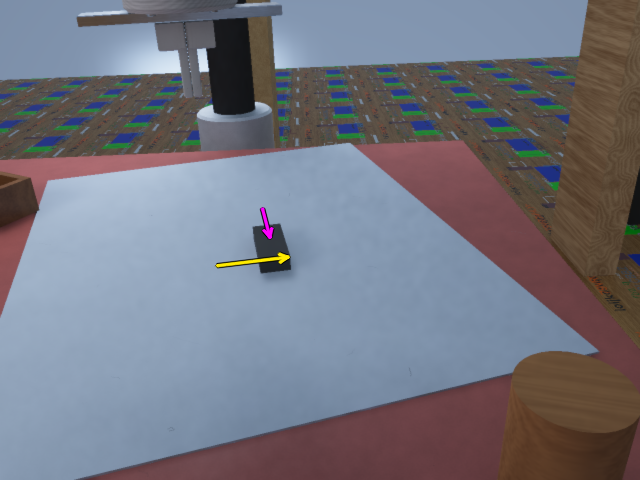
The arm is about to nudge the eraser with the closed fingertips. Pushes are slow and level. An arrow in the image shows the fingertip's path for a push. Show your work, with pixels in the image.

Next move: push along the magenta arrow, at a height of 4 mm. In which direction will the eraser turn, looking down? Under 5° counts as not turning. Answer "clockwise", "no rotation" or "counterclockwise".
Center of mass: (270, 247)
Path: (262, 208) to (269, 237)
Looking along the push, its line passes 1 mm left of the center of mass.
That leaves almost no lever to turn it.
Answer: no rotation
